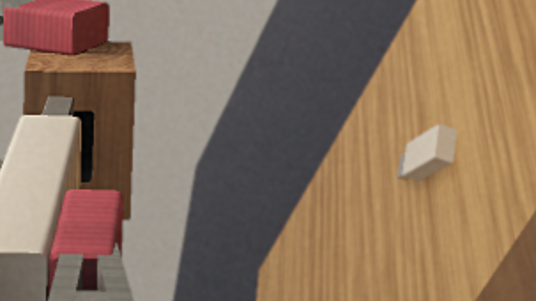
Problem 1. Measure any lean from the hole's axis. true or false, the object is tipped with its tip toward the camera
true
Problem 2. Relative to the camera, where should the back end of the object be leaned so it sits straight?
Toward the camera
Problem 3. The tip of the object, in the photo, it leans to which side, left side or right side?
right
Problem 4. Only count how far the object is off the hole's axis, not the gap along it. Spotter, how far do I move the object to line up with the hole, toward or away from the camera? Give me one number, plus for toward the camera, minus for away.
-3.7 mm
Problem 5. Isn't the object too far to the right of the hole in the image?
No
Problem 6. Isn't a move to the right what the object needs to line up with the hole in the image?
Yes
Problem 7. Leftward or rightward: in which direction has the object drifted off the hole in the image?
Leftward
